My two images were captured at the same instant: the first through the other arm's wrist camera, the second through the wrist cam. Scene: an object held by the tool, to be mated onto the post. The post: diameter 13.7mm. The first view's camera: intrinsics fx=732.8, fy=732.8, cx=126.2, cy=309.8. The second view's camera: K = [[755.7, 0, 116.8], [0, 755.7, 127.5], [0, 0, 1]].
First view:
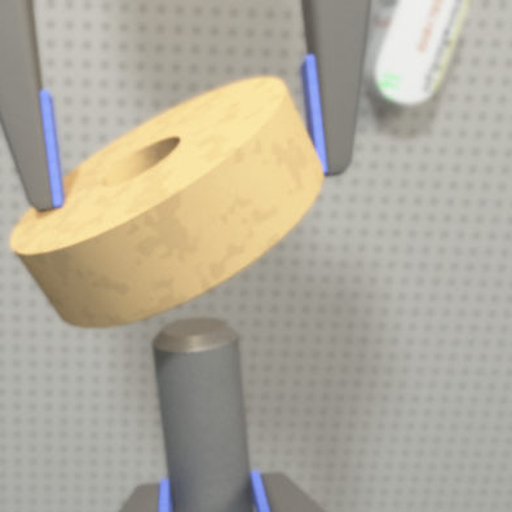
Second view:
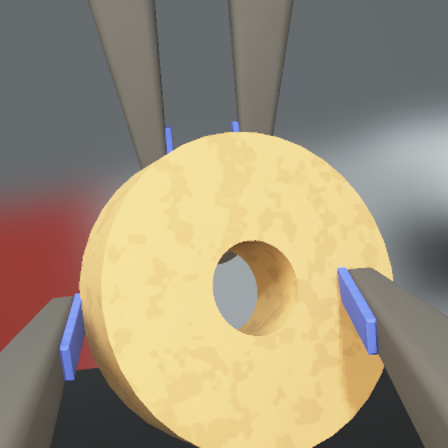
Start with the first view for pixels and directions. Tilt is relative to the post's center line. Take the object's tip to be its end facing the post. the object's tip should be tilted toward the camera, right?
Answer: yes
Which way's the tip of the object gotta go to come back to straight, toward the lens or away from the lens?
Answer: Toward
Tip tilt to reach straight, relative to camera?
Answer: 12.1° toward the camera.
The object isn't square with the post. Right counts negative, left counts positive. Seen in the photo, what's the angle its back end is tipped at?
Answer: 22.3°
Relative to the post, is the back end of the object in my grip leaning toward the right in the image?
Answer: No
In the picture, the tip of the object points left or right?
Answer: right
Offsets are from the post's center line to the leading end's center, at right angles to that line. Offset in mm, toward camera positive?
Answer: -9 mm
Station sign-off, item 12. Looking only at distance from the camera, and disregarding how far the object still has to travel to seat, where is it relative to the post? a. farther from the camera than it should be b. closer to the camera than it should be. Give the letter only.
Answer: a
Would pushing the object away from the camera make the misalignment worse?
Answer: Yes
